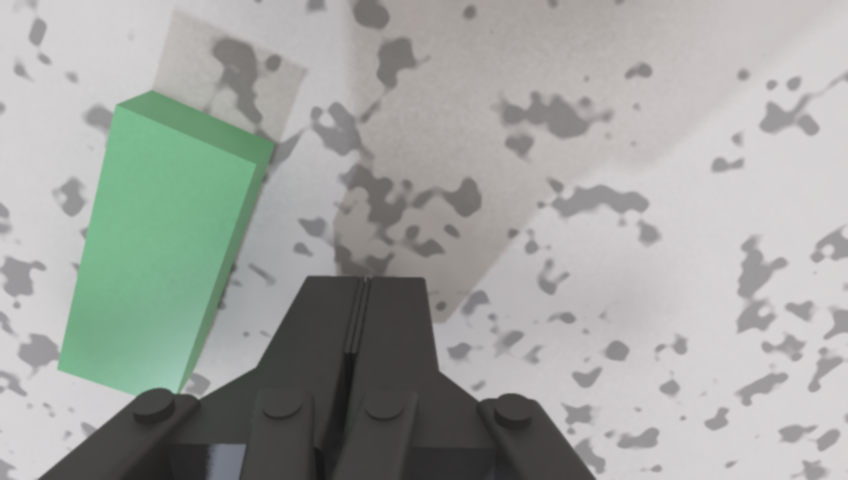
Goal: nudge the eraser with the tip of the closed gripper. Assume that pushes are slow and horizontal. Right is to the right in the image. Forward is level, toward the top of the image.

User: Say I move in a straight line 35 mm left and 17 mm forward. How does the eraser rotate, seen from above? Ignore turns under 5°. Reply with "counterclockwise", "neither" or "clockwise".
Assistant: counterclockwise
